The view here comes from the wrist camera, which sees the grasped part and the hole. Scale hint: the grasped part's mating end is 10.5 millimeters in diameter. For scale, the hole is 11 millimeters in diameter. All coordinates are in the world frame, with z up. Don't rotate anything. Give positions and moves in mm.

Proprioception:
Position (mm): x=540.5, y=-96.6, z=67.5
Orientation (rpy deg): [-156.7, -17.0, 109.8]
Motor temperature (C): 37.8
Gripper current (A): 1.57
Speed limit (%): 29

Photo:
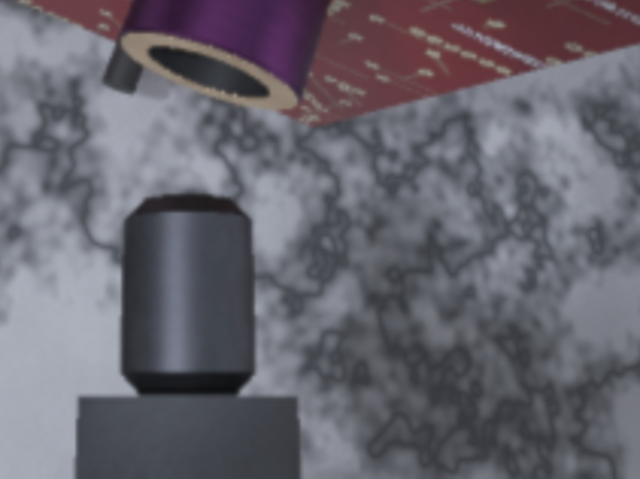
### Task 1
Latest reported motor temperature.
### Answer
37.8 C

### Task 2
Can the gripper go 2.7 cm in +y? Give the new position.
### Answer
x=540.5, y=-69.6, z=67.5
